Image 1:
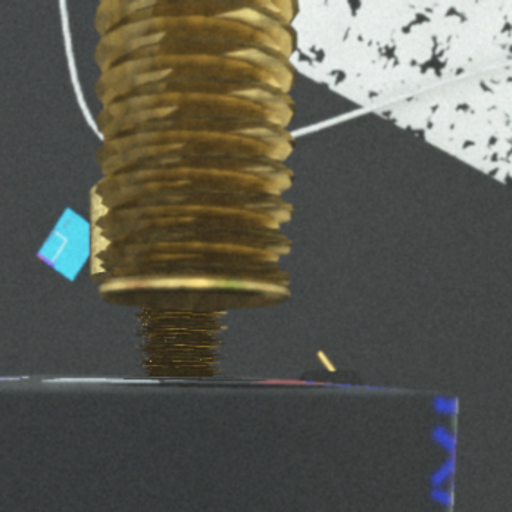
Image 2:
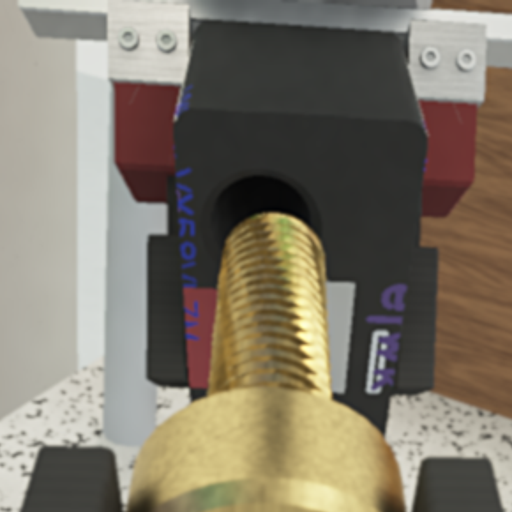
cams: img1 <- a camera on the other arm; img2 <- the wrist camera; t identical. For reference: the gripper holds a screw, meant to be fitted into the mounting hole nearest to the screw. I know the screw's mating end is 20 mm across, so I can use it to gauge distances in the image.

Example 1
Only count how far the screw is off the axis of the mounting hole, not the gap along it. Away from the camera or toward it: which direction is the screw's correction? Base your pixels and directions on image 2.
Toward the camera.
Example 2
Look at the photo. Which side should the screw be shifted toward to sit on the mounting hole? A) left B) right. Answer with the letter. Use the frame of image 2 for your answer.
A
